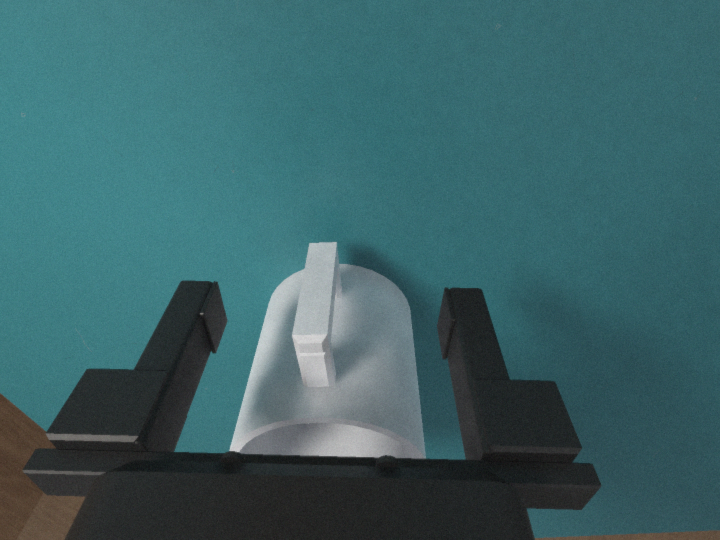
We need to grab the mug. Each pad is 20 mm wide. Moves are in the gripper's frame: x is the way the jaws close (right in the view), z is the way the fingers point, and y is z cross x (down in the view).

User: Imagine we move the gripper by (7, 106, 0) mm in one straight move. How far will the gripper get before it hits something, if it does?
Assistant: About 41 mm

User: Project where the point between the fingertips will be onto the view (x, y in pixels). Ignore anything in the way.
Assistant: (350, 453)

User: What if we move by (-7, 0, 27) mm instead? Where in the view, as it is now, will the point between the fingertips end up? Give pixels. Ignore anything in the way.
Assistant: (318, 257)

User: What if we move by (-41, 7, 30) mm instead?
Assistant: (239, 265)
